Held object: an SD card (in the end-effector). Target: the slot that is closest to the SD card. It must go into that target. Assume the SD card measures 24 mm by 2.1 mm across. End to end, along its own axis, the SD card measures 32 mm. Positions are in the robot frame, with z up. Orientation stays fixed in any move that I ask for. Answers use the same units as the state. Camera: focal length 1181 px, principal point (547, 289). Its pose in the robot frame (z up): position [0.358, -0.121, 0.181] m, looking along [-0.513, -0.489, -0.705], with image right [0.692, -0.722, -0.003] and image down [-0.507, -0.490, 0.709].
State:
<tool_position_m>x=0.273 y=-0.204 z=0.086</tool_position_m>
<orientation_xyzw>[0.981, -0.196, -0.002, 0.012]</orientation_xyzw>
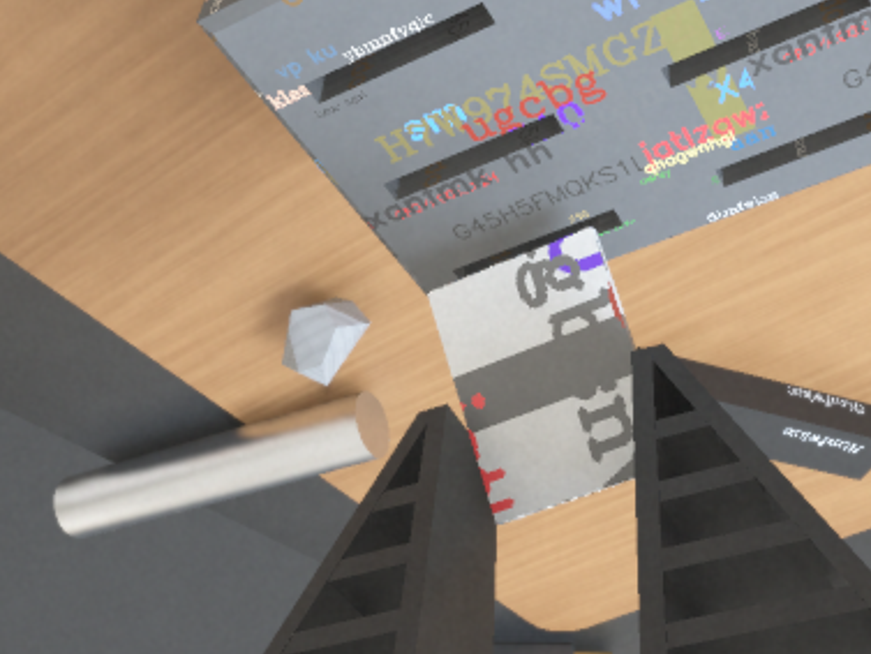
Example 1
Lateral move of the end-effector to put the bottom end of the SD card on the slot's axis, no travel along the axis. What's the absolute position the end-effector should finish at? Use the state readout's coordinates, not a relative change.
x=0.272 y=-0.209 z=0.086

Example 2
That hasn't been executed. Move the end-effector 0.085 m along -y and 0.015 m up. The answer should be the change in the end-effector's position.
x=0.000 y=-0.085 z=0.015
